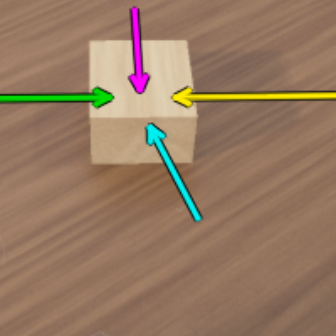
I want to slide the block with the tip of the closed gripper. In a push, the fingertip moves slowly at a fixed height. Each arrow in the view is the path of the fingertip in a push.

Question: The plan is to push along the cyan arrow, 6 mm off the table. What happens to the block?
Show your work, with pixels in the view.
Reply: The push goes from [198, 218] to [150, 127].
In the view, it goes mostly up.
The center of mass is at [140, 100]. Projected to the push's height, it's at [139, 105].
The push's line passes through the center of mass.
Pushing up, through the center of mass, slides it with almost no turn.
Answer: It slides along with almost no turn.
